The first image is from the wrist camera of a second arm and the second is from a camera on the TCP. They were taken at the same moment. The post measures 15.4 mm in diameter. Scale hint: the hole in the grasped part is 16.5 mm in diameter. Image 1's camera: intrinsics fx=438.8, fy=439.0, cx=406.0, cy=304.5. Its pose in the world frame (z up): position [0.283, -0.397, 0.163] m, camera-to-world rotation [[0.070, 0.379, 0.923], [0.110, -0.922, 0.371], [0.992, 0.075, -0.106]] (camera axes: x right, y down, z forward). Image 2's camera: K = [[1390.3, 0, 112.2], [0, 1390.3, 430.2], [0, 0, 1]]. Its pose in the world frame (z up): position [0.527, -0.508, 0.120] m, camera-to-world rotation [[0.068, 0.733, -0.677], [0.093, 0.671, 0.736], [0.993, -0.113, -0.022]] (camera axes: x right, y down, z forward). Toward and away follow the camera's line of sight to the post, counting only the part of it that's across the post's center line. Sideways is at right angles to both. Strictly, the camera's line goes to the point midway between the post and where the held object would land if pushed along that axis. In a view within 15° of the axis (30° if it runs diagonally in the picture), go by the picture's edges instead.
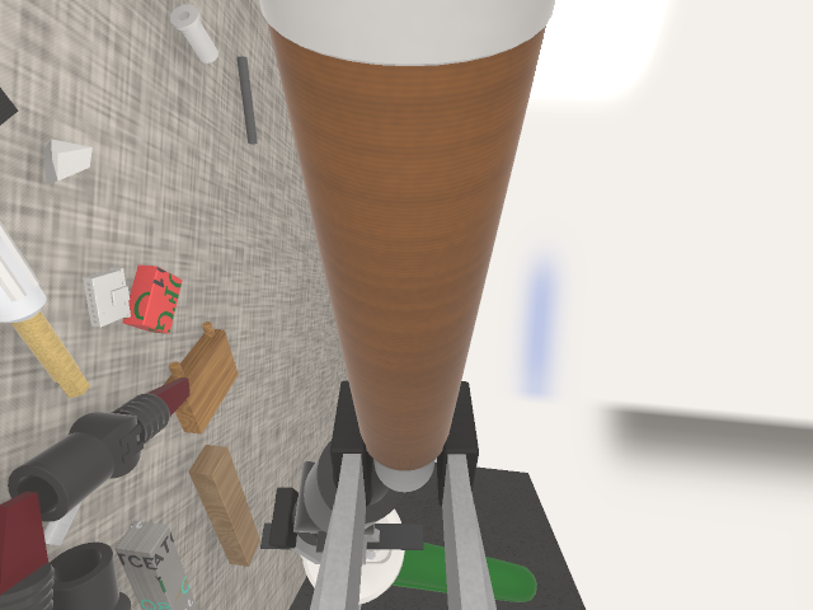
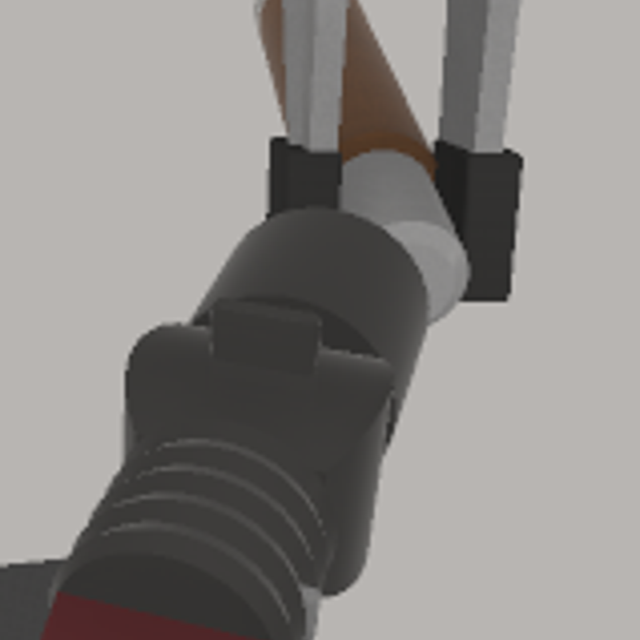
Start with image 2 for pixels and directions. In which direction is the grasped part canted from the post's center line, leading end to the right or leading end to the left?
right

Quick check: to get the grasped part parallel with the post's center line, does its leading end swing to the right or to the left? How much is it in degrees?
18° left

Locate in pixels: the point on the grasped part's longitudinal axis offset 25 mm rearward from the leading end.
(272, 413)

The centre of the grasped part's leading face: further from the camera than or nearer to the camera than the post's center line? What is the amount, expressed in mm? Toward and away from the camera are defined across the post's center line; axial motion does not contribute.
4.9 mm nearer

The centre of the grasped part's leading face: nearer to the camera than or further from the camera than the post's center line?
nearer

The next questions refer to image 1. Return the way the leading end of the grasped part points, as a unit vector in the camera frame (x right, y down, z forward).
[0.33, -0.55, -0.77]

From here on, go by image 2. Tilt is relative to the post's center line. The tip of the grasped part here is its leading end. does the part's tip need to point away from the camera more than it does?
no

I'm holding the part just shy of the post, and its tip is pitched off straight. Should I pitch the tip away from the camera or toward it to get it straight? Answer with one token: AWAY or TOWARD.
TOWARD

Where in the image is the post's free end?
(408, 286)

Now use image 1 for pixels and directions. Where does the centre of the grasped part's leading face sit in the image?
(362, 472)

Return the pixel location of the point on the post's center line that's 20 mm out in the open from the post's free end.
(404, 482)

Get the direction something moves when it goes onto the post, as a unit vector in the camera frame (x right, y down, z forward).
[0.01, -0.59, -0.81]

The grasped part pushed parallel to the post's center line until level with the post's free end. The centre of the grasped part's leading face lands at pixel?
(360, 465)

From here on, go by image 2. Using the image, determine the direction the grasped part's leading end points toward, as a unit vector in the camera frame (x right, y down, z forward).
[0.33, -0.52, 0.79]

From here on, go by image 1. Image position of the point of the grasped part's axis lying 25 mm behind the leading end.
(342, 493)

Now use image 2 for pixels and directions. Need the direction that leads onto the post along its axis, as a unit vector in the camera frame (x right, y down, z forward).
[0.00, -0.55, 0.83]

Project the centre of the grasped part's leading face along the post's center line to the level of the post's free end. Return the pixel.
(316, 278)

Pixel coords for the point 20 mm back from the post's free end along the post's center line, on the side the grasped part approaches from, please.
(440, 371)

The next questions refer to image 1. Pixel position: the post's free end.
(404, 462)

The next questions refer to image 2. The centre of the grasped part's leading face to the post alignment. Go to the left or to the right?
right

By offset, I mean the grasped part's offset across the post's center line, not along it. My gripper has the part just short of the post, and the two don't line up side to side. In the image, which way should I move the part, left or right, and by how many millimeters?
Right, 10.1 mm

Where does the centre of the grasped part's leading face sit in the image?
(323, 304)
